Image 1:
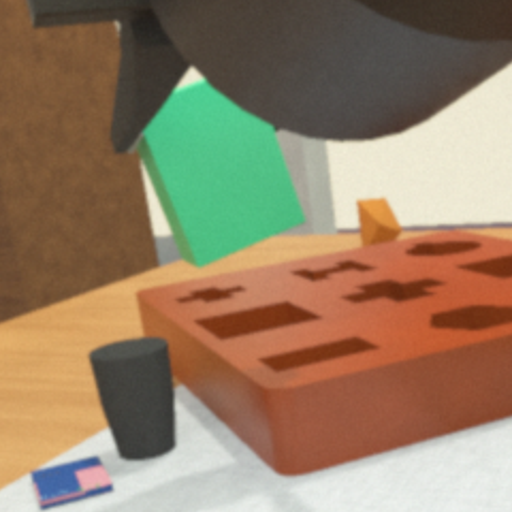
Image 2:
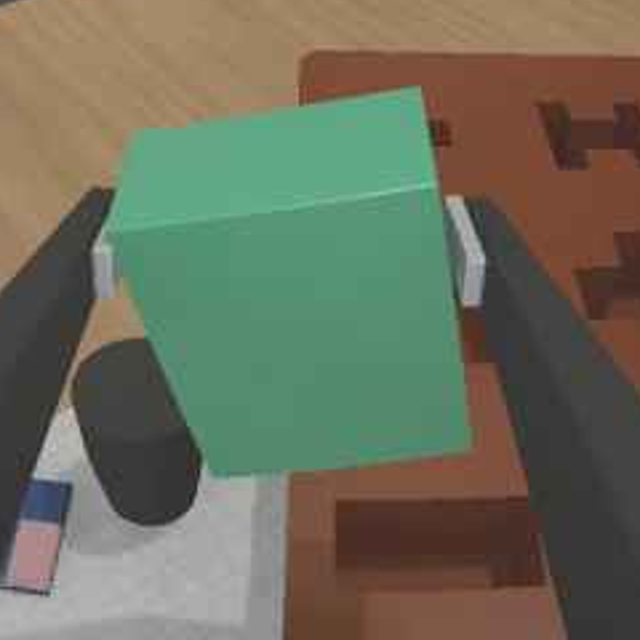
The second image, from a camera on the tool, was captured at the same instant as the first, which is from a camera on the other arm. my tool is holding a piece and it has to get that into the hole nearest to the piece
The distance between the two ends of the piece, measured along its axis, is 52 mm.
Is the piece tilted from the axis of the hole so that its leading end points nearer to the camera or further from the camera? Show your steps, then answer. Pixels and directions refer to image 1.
If it were straight, the piece would be seen about 82° from end-on
It's seen about 78° from end-on
Its back end leans 82 - 78 = 4° nearer to the camera, so its leading end points further from the camera
Final answer: further

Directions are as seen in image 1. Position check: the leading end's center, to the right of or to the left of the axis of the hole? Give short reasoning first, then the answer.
Leading end at [244, 241], hole at [318, 353]
Gap along the axis ≈ 44.5 mm
Pushed straight in, it lands at [262, 367]
Its miss has a component of 57.3 px to the left
Scale that way ≈ 2.82 px/mm
Offset = 57.3 / 2.82 = 20.3 mm
Final answer: left

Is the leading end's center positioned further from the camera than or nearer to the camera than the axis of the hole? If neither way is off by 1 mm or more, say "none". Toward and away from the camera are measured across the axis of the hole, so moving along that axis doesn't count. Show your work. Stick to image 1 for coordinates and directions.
Image 1: leading end at [244, 241], hole at [318, 353]
Image 2: leading end at [340, 415], hole at [438, 543]
Let g be the gap along the axis, d the offset away from image 1's camera, and s the offset to the right in image 1
s ≈ -20.3 mm
In image 1 it looks 40.3 mm out along the axis: 0.96 g + 0.27 d + 0.01 s = 40.3
In image 2 it looks 15.9 mm out along the axis: 0.52 g + 0.86 d - 0.01 s = 15.9
Solving: g = 44.7 mm, d = -8.7 mm
Final answer: nearer

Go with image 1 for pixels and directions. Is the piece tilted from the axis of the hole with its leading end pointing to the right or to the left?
right

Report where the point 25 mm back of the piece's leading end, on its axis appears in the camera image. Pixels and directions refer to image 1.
[216, 170]

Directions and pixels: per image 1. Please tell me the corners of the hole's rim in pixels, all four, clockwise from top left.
[256, 359], [356, 336], [381, 347], [276, 372]

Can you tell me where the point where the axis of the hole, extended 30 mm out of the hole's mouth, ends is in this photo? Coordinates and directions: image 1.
[308, 271]

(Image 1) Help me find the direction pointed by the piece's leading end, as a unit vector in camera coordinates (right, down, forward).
[0.32, 0.87, 0.38]

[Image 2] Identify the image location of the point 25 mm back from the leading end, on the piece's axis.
[311, 309]

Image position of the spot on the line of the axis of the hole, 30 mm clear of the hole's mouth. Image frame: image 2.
[463, 458]

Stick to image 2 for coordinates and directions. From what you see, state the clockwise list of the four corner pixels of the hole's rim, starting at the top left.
[334, 499], [532, 495], [547, 585], [334, 592]

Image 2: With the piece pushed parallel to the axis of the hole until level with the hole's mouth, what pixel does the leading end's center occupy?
[324, 551]

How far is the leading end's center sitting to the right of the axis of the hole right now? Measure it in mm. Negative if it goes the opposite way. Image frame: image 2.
-21.2

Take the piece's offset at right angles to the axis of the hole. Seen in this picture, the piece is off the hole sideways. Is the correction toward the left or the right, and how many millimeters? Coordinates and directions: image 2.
Toward the right, 21.2 mm

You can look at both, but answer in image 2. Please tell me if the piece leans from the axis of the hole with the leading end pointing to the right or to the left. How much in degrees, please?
13° right
